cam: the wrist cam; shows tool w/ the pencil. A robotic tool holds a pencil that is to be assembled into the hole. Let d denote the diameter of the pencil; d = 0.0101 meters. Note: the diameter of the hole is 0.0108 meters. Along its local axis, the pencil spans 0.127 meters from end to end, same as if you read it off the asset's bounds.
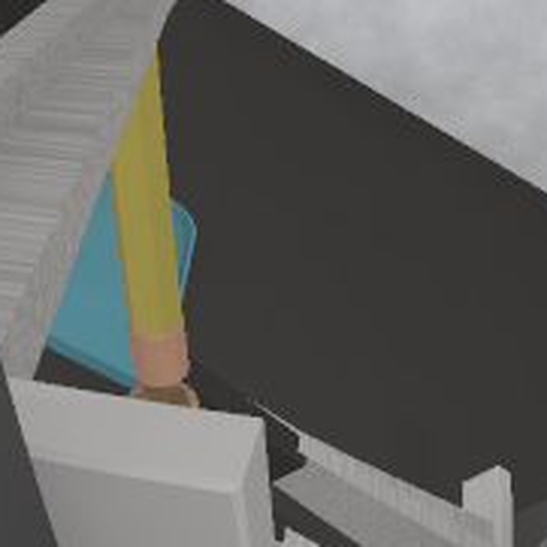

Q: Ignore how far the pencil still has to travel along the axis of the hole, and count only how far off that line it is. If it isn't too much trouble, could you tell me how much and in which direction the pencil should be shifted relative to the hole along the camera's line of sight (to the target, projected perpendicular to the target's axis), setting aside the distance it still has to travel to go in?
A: 4.4 mm toward the camera
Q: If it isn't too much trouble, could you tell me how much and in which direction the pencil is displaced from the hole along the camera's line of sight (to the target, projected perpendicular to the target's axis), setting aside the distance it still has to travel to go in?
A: 4.4 mm away from the camera
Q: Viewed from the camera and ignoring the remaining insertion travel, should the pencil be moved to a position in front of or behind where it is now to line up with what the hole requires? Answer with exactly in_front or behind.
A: in_front
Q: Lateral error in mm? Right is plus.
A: 1.7 mm
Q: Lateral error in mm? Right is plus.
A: 1.7 mm
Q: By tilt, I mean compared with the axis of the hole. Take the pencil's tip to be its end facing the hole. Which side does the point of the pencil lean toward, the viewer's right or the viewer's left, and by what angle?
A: The viewer's left, 4°
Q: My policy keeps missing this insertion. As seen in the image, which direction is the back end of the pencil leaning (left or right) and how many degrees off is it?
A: Right, 4 degrees
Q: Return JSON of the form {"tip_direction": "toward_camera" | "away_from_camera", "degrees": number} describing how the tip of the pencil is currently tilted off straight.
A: {"tip_direction": "toward_camera", "degrees": 9}
